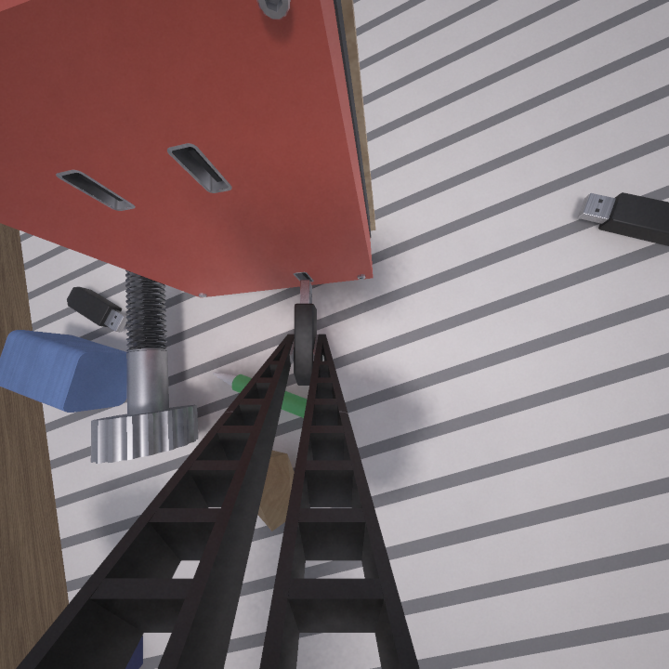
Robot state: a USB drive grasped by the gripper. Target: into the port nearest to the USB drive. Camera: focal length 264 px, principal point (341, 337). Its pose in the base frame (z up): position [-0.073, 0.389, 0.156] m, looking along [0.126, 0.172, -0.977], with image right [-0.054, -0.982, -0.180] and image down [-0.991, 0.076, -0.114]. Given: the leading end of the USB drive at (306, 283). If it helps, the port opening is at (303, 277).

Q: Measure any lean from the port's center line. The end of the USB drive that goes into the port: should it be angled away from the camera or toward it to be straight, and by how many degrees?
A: Away from the camera, 4°
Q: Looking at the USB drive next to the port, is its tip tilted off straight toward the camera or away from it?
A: Its tip is tilted off toward the camera.
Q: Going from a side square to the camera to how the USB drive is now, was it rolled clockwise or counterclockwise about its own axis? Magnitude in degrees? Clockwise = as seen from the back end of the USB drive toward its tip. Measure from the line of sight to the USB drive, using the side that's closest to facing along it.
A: Counterclockwise, 8°
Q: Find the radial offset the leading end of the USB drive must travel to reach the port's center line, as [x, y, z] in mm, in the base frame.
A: [0.0, 0.2, 3.3]
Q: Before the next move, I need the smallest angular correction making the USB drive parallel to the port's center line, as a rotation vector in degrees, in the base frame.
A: [0, 3, 4]
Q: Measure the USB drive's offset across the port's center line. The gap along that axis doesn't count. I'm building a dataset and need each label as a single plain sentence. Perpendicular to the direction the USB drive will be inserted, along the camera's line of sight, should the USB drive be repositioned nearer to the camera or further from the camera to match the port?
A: It should be repositioned nearer to the camera.
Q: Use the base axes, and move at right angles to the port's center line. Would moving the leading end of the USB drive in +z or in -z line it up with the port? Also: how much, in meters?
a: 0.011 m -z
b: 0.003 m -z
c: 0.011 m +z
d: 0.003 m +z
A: d
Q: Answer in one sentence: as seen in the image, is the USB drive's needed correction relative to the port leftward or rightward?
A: Its needed correction is leftward.
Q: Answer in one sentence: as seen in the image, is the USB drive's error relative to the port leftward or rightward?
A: Its error is rightward.
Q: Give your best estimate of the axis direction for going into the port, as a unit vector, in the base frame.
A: [1.00, 0.00, 0.00]
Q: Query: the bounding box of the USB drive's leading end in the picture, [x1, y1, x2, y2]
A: [300, 279, 312, 286]
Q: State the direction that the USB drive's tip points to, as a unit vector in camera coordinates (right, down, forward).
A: [0.00, -1.00, 0.06]
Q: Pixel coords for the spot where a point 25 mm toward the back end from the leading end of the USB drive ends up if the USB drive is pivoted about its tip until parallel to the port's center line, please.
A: (308, 331)
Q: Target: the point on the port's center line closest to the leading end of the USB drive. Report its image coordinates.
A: (304, 281)
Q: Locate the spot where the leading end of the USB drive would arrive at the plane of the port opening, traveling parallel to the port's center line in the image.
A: (306, 279)
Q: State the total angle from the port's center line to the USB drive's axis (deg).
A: 5°
